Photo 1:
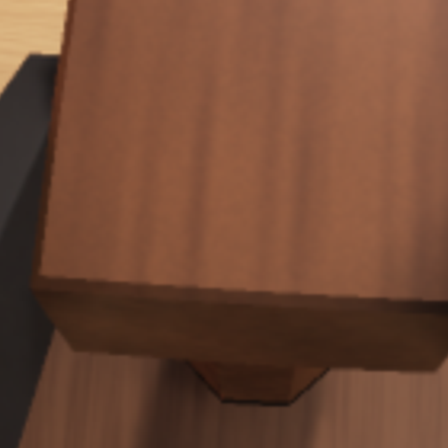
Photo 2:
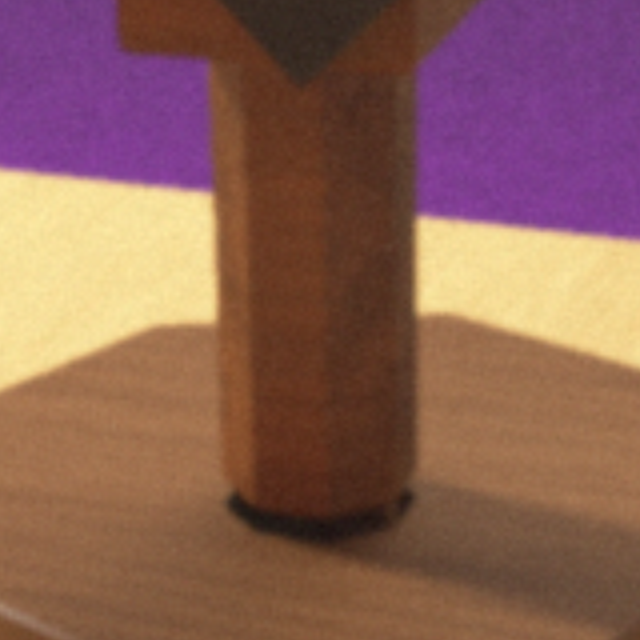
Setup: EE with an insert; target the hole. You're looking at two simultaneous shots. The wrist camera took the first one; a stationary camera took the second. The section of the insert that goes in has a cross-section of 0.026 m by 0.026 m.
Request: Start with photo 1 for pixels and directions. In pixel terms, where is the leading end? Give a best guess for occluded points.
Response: [259, 324]

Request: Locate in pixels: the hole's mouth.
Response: [259, 328]

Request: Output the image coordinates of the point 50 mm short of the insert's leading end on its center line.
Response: [262, 238]

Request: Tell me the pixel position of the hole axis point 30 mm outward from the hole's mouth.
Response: [263, 284]

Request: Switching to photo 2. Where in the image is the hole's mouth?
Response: [320, 499]

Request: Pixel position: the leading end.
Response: [320, 479]

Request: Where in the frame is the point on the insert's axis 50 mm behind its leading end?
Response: [314, 147]

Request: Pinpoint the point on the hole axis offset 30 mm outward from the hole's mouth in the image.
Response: [318, 306]

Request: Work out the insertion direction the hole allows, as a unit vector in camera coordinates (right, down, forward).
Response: [0.03, 0.90, 0.43]

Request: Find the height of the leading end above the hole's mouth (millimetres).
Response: 3 mm

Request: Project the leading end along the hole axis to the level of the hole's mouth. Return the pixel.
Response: [320, 499]

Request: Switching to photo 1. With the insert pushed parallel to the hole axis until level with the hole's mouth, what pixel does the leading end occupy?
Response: [259, 328]
